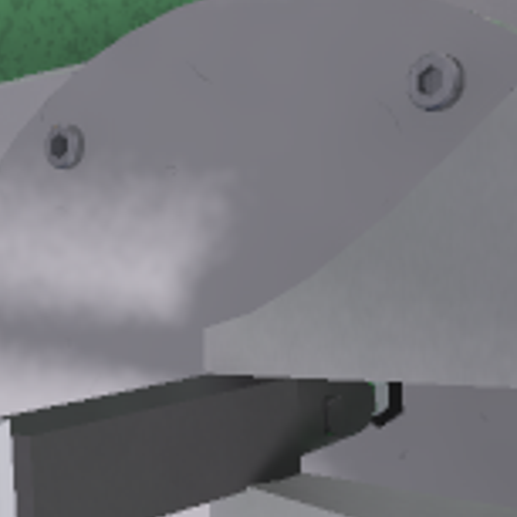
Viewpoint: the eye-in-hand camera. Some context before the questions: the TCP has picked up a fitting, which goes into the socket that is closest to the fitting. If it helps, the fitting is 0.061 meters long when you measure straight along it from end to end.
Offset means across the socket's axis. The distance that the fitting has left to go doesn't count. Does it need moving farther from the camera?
Yes.
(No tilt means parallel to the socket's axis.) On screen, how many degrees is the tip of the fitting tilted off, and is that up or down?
5°, up
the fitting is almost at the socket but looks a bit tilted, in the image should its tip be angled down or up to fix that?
its tip should be angled down.
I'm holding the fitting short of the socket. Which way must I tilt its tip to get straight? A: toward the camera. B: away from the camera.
B
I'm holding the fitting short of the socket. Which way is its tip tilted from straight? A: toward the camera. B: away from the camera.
A
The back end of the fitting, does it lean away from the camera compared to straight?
Yes
